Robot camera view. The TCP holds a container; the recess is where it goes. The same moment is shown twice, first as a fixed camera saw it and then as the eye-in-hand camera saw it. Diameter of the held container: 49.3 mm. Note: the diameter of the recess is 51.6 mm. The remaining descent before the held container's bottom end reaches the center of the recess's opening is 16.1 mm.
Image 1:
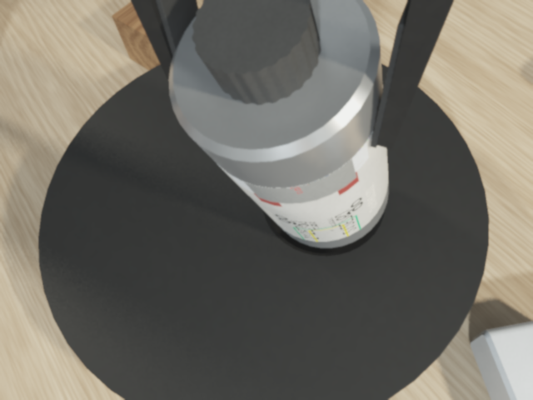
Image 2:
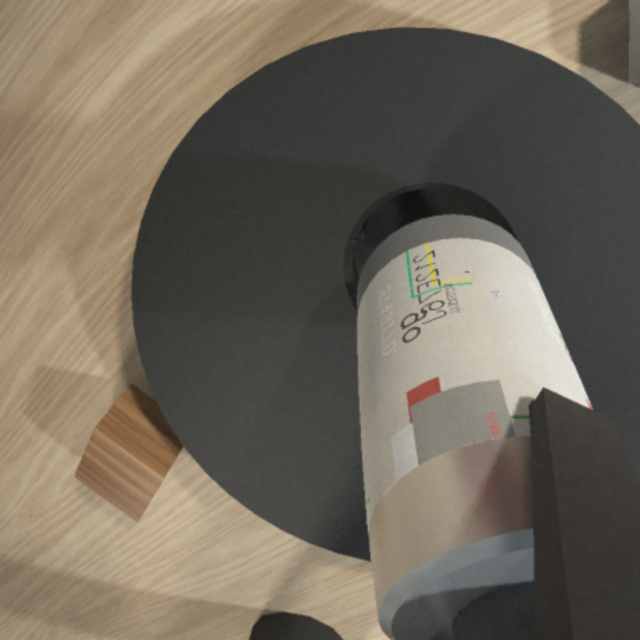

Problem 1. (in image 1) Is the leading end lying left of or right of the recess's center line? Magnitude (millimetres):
Right, 1.8 mm

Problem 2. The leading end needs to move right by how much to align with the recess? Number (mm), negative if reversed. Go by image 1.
-1.8

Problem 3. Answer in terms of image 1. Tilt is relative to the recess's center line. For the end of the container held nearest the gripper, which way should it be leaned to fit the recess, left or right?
right

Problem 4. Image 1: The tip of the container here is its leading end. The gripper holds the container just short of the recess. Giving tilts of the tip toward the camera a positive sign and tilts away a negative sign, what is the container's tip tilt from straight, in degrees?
-13°

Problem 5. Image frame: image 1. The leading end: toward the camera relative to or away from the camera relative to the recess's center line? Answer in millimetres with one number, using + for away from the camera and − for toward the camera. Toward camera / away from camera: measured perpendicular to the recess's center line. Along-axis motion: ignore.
-5.0

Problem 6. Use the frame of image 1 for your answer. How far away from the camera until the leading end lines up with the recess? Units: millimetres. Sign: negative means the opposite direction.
+5.0
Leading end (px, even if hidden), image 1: [327, 190]
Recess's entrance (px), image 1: [322, 199]
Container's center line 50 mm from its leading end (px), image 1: [305, 141]
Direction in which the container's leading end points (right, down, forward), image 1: [0.27, 0.29, 0.92]
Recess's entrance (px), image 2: [432, 271]
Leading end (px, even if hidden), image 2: [445, 289]
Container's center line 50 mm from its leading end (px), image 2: [473, 419]
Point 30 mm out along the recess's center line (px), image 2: [421, 311]
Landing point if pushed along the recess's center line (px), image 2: [449, 269]
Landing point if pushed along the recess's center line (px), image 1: [325, 209]
